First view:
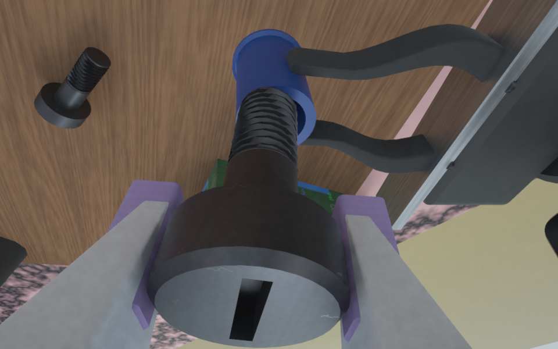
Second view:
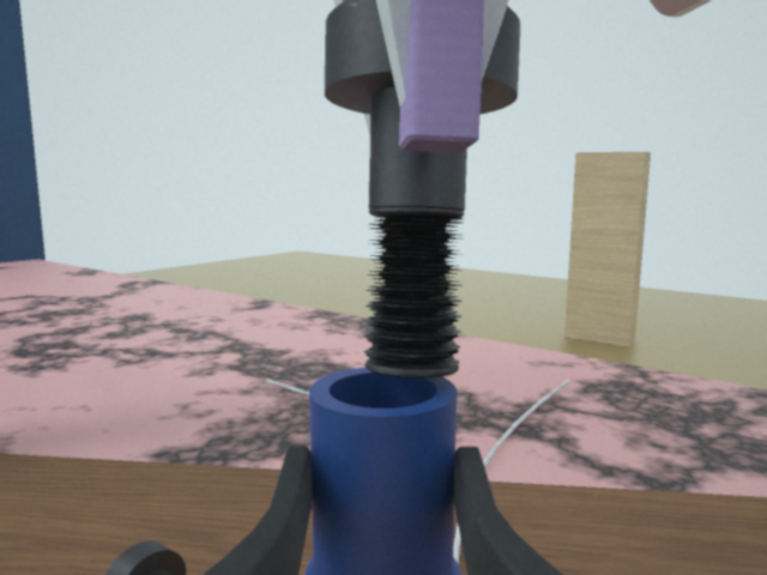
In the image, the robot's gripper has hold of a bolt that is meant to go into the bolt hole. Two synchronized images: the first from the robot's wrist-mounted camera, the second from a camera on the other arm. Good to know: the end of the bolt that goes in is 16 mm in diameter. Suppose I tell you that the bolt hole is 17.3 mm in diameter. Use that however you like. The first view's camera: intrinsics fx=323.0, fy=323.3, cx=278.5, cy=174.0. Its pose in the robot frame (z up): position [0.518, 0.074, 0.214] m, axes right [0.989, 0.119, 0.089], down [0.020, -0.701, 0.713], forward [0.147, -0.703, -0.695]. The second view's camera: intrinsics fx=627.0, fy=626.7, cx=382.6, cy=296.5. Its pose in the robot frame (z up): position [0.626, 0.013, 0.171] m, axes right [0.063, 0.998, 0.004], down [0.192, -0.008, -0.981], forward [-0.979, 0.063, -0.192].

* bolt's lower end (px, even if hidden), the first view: (268, 111)
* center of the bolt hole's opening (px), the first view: (276, 121)
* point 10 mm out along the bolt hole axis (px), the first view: (279, 144)
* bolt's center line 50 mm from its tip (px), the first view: (251, 279)
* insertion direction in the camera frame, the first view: [-0.09, -0.72, 0.69]
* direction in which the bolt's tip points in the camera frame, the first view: [0.03, -0.68, 0.73]
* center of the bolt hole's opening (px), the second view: (383, 388)
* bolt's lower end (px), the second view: (411, 369)
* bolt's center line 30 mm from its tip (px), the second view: (417, 183)
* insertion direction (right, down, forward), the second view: [0.00, 0.98, 0.19]
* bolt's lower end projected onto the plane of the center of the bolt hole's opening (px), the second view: (411, 382)
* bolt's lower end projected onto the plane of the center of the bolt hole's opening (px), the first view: (267, 107)
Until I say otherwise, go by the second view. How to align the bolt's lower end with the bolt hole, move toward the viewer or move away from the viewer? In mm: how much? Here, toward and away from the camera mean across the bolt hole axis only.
toward, 3.4 mm
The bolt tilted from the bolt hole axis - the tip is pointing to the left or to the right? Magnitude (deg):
left, 1°
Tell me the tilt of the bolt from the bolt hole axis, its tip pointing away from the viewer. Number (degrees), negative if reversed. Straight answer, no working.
-7
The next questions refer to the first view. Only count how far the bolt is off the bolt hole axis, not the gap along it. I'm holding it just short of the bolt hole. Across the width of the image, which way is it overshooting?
To the left.
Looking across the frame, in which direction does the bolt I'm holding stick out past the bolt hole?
To the left.
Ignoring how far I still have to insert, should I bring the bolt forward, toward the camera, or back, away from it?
I should bring it back.
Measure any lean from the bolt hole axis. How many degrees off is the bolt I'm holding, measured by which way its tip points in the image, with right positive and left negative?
6°
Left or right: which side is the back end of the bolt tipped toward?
Left
